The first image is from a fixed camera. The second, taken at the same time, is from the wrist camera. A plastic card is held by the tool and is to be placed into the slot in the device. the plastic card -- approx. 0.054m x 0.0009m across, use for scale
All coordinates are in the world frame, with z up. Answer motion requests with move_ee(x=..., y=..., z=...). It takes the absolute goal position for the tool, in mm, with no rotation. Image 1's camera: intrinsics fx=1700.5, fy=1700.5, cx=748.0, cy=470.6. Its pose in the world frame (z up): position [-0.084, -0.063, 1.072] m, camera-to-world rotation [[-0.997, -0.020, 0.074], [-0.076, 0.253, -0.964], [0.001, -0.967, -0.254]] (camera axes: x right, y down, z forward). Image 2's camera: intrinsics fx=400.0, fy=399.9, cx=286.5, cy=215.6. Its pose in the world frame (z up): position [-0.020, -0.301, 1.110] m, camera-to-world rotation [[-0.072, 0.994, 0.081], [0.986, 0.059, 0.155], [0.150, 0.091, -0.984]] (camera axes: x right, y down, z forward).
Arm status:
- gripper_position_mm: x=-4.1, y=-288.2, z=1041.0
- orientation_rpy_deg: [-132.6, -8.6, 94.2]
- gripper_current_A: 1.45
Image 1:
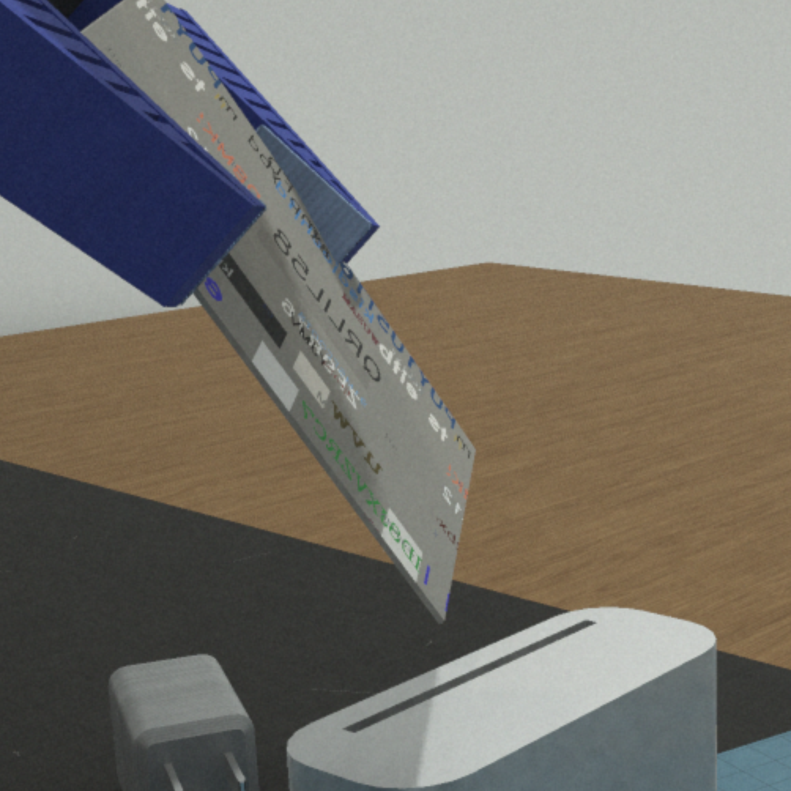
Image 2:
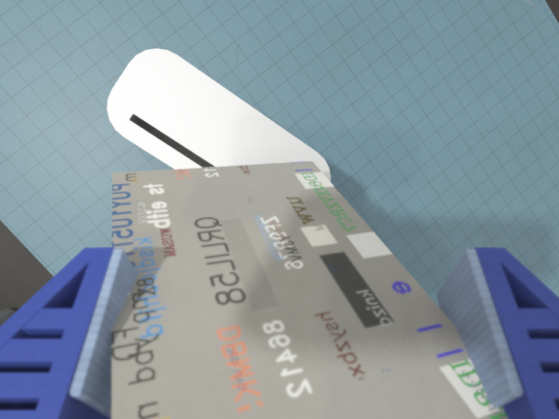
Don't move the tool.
move_ee(x=-4.1, y=-288.2, z=1041.0)
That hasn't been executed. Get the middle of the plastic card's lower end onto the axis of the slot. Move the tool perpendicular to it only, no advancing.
move_ee(x=-5.1, y=-293.1, z=1041.0)
